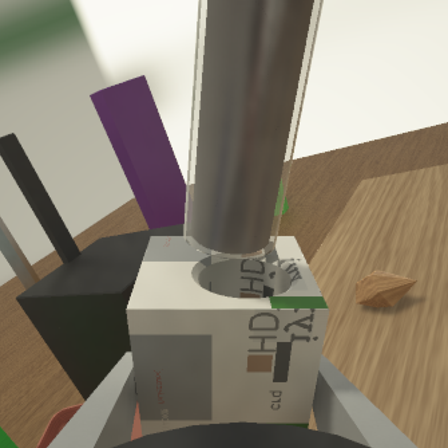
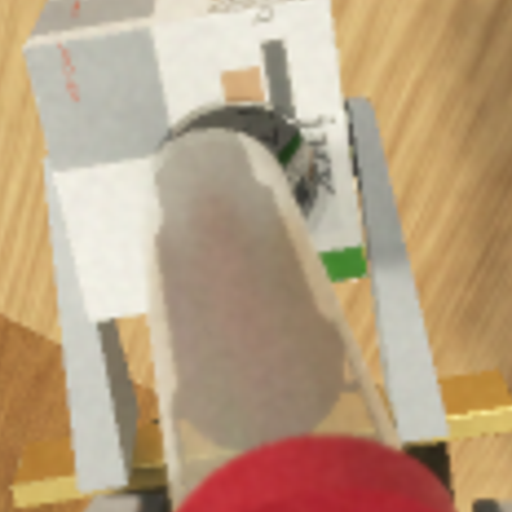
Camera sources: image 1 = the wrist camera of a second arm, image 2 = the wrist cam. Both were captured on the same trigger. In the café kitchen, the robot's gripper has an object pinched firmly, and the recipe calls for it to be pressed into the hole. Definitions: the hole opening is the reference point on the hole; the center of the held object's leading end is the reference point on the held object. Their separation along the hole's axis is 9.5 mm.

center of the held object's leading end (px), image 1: (229, 241)
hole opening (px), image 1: (244, 272)
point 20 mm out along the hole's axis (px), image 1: (248, 207)
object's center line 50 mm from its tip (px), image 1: (255, 39)
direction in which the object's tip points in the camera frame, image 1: [-0.10, 0.83, 0.56]
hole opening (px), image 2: (240, 186)
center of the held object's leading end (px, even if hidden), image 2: (211, 202)
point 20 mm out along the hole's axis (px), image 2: (242, 225)
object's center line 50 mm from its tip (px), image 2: (244, 323)
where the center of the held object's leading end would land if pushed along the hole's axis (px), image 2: (211, 184)
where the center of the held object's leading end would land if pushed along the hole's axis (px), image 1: (228, 270)
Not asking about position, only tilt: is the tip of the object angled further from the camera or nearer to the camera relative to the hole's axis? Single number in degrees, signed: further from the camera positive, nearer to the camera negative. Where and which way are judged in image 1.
1.0
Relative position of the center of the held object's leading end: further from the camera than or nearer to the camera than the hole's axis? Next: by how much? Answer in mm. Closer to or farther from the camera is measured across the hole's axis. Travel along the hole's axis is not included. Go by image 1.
further, 1 mm
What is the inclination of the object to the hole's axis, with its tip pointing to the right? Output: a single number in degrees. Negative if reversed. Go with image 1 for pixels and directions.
-5.5
